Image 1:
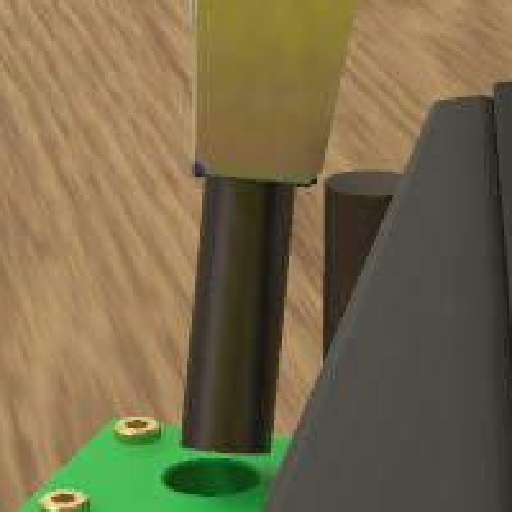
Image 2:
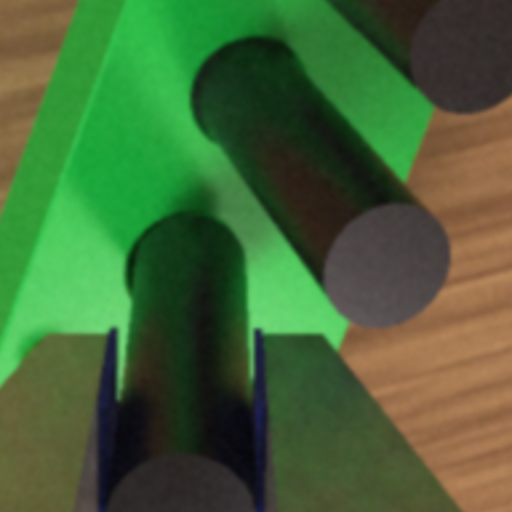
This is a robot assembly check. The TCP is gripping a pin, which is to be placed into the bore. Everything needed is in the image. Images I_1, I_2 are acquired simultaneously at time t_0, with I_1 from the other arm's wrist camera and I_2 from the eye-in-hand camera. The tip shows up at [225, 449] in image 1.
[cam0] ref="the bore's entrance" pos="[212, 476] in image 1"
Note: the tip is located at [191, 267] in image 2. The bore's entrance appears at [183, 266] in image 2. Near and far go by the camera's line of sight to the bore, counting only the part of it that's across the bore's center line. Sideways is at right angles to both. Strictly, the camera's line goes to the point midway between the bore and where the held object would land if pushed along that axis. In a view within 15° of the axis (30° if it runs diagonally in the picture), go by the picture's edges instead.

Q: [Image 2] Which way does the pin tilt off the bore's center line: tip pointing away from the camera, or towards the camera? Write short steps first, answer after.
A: Tip at [191, 267]
30 mm back along its center line: [185, 398]
If it were straight, that would be at [284, 424]
The difference has a component of 65.7 px towards the camera
At about 9.88 px/mm, that's 65.7 / 9.88 = 6.6 mm
Its back end leans asin(6.6 / 30) = 13° that way, so its tip points away from the camera
Answer: away
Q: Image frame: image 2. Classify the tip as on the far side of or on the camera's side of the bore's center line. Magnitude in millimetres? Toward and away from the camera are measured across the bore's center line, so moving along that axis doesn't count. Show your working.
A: Image 2: tip at [191, 267], bore at [183, 266]
Image 1: tip at [225, 449], bore at [212, 476]
Let g be the gap along the axis, d the offset away from image 2's camera, and s the offset to the right in image 2
s ≈ 0.7 mm
In image 2 it looks 0.5 mm out along the axis: 0.51 g + 0.86 d = 0.5
In image 1 it looks 3.3 mm out along the axis: 0.93 g - 0.19 d - 0.33 s = 3.3
Solving: g = 3.5 mm, d = -1.5 mm
Answer: 1.5 mm to the camera's side
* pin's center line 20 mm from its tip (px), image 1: [241, 285]
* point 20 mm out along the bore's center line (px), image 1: [211, 320]
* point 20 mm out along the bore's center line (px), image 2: [239, 363]
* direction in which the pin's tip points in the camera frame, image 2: [-0.05, -0.17, 0.98]
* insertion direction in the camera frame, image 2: [-0.32, -0.27, 0.91]
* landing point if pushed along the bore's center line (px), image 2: [182, 252]
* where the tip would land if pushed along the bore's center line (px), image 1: [225, 475]
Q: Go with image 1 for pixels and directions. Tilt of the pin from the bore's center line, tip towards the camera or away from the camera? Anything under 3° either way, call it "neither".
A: towards
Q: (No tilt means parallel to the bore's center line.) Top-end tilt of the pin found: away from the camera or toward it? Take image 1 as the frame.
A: The top end is tilted 16° away from the camera.
